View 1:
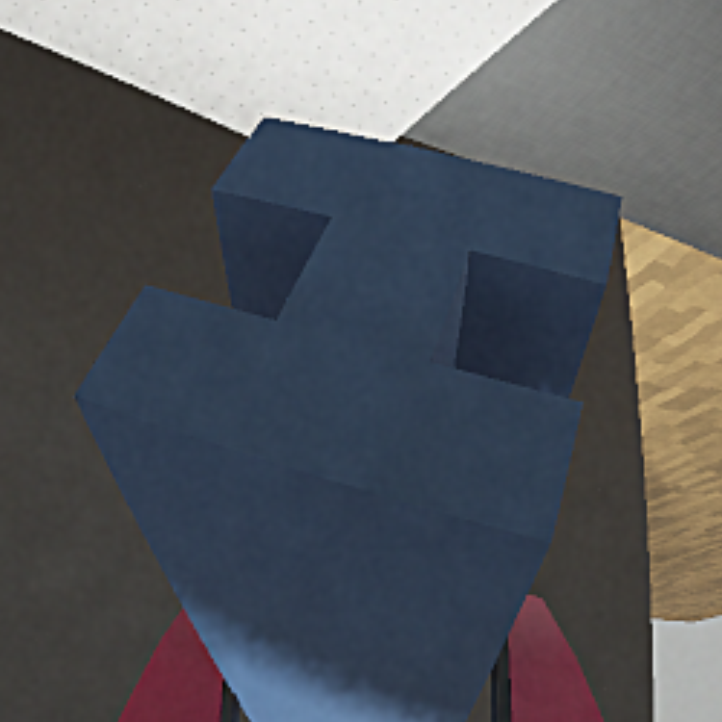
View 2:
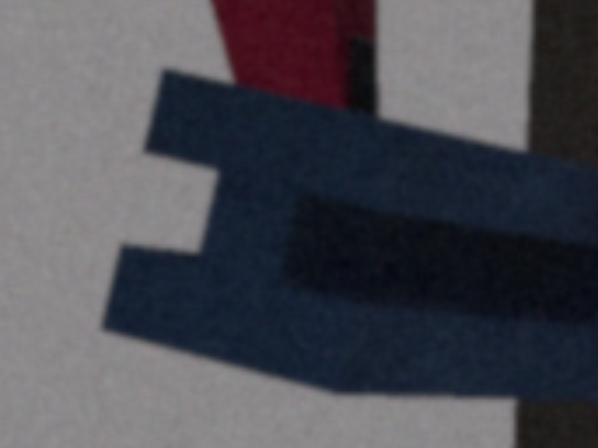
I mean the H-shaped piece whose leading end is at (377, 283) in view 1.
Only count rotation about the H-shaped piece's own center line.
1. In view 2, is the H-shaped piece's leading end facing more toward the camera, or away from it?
Toward
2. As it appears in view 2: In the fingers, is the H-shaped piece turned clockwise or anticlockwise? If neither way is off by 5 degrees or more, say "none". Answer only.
Clockwise
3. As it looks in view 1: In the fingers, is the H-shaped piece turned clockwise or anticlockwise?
Clockwise
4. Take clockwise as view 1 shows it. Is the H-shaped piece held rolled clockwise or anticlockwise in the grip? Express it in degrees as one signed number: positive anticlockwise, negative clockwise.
-16
